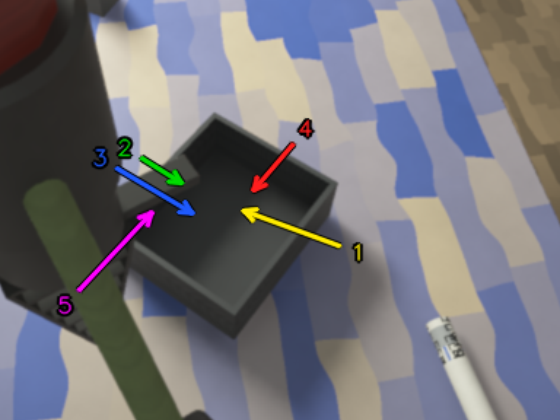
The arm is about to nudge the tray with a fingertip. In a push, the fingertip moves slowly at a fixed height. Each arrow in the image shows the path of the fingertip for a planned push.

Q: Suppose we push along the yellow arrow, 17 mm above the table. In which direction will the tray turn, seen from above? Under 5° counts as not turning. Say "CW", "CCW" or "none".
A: CCW
